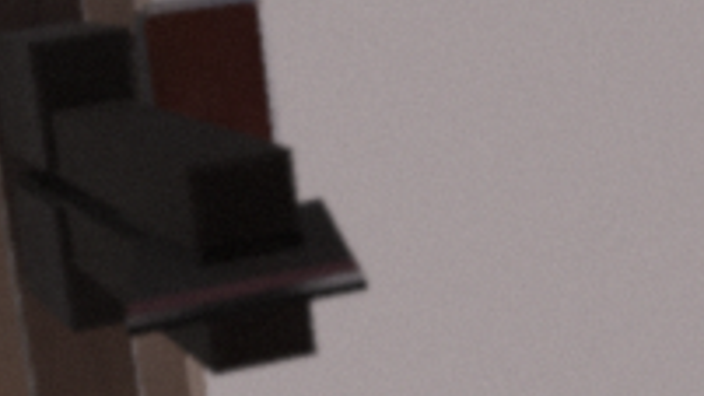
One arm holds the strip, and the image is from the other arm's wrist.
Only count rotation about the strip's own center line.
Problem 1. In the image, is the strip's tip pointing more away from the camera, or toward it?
Toward

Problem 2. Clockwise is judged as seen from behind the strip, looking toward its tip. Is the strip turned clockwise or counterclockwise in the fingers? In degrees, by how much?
4 degrees clockwise
